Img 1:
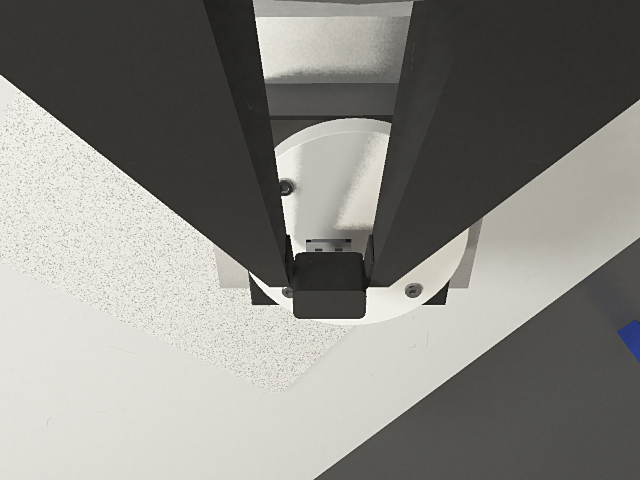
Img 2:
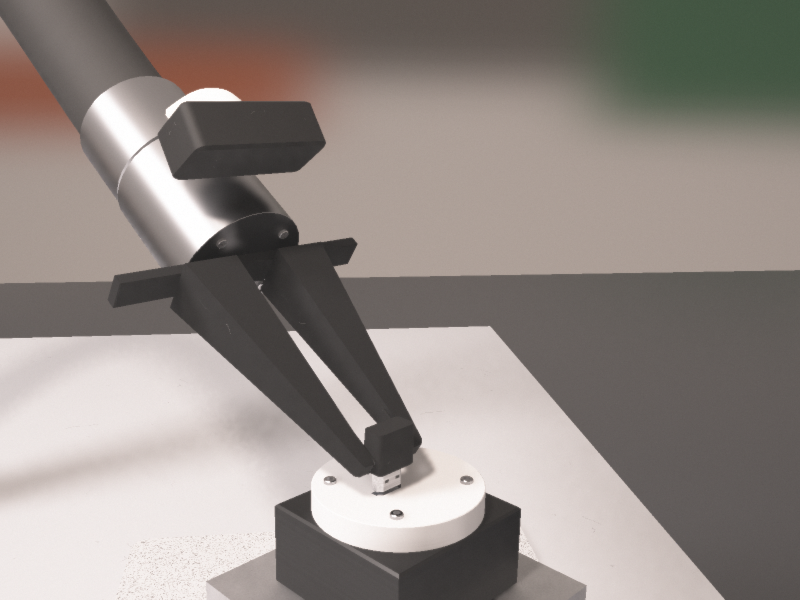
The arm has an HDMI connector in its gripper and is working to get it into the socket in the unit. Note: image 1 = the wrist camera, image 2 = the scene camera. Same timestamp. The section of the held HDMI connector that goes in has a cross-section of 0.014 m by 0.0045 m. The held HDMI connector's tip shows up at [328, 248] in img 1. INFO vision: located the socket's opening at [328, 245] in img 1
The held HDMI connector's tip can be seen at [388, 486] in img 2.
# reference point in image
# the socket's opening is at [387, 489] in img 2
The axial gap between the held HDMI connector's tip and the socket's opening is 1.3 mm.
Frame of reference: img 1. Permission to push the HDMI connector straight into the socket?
Yes. It's lined up and straight, so guide it straight in.
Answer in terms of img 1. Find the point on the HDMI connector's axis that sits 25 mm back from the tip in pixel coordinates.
[329, 300]
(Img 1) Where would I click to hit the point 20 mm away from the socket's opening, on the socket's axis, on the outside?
[329, 285]
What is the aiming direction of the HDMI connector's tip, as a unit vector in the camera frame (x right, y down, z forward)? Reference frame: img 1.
[0.01, -0.56, 0.83]
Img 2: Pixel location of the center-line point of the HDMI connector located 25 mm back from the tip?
[389, 430]
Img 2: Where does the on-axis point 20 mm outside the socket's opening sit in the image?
[388, 444]
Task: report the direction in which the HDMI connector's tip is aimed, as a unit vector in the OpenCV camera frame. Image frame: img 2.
[-0.02, 0.96, 0.26]
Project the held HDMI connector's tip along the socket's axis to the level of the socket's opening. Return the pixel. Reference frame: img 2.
[388, 489]
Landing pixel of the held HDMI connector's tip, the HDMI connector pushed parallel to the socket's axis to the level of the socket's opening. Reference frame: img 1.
[328, 245]
